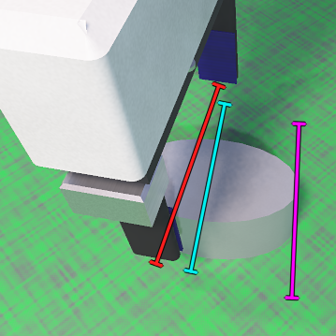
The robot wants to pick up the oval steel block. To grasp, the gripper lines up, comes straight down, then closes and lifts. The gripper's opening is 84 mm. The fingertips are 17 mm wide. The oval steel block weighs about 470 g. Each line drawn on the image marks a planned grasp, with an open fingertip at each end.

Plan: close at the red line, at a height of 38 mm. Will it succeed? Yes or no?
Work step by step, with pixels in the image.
Open fingertips: (156, 263) and (218, 85)
Way in: clear.
Between the pads: nothing. They close 9 mm short of it.
Answer: No
